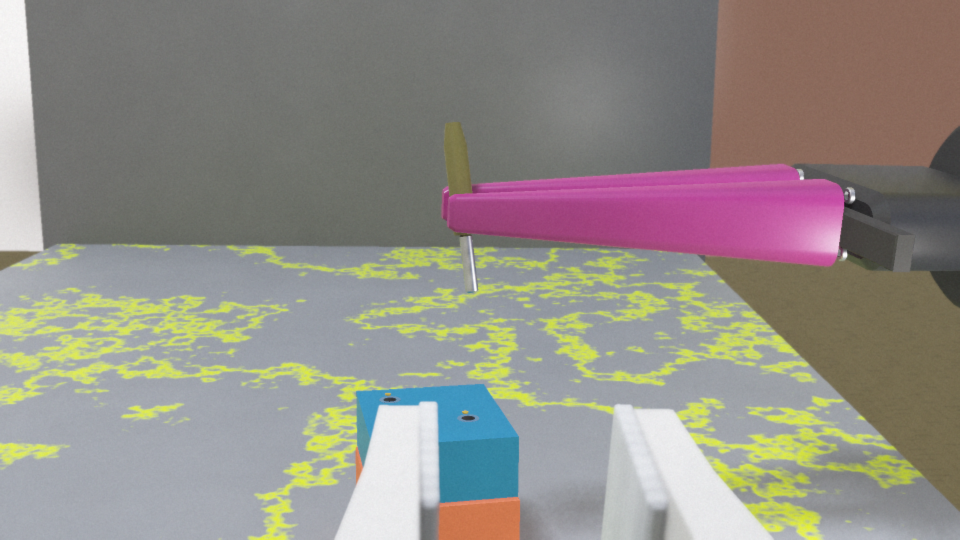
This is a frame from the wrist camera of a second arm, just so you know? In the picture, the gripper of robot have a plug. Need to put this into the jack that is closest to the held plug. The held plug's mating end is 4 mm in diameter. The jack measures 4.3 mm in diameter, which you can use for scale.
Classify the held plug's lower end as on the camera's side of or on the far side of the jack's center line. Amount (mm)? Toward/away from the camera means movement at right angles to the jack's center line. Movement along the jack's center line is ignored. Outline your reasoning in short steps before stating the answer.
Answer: Leading end at [472, 292], jack at [468, 418]
Gap along the axis ≈ 40.9 mm
Pushed straight in, it lands at [471, 419]
Its miss has a component of 1.1 px towards the camera
Scale that way ≈ 1.1 px/mm
Offset = 1.1 / 1.1 = 1.0 mm
Answer: camera's side, 1.0 mm
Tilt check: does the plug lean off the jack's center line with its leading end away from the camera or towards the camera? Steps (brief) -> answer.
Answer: If it were straight, the plug would be seen about 77° from end-on
It's seen about 85° from end-on
Its upper end leans 85 - 77 = 8° away from the camera, so its leading end points towards the camera
Answer: towards
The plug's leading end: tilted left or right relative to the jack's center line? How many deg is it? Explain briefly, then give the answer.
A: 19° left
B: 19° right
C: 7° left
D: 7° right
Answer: Leading end at [472, 292]
50 mm back along its center line: [453, 129]
If it were straight, that would be at [473, 128]
The difference has a component of 20.0 px left
At about 3.33 px/mm, that's 20.0 / 3.33 = 6.0 mm
Its upper end leans asin(6.0 / 50) = 7° that way, so its leading end points right
Answer: D
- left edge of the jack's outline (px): [461, 418]
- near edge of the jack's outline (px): [468, 420]
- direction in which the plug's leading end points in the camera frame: [0.11, 0.99, 0.06]
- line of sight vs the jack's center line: 70°
